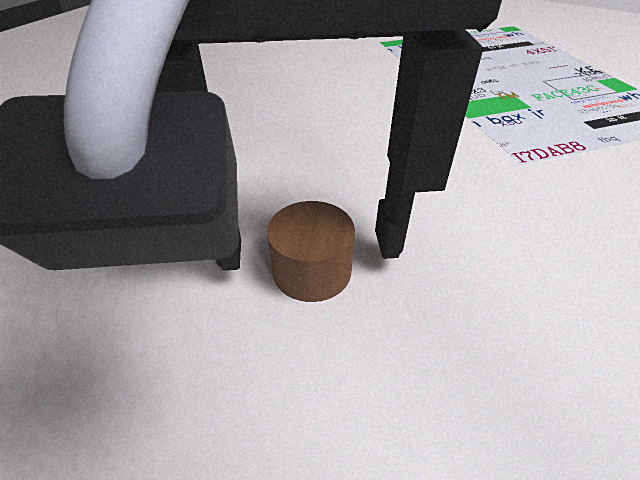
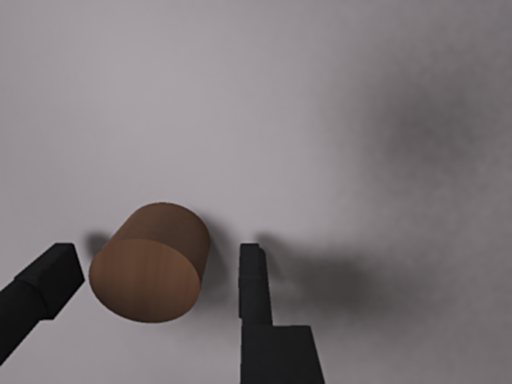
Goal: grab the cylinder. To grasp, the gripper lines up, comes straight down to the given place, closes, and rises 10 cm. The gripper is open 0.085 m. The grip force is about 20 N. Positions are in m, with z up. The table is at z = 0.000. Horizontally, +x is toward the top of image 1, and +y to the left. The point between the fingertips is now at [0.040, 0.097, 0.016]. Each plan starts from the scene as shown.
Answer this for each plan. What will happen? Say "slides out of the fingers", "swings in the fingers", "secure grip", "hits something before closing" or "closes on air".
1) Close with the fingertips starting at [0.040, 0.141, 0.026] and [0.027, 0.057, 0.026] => secure grip
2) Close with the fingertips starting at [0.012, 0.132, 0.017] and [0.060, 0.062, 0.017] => secure grip
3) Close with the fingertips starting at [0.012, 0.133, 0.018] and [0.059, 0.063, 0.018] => secure grip
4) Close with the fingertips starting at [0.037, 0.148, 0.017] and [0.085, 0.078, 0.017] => slides out of the fingers
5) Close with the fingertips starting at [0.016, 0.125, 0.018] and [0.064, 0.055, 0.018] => secure grip
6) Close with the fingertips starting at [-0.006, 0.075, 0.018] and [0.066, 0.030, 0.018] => closes on air
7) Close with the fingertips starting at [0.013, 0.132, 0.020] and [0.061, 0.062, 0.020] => secure grip
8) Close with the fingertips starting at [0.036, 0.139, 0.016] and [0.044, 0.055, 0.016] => secure grip
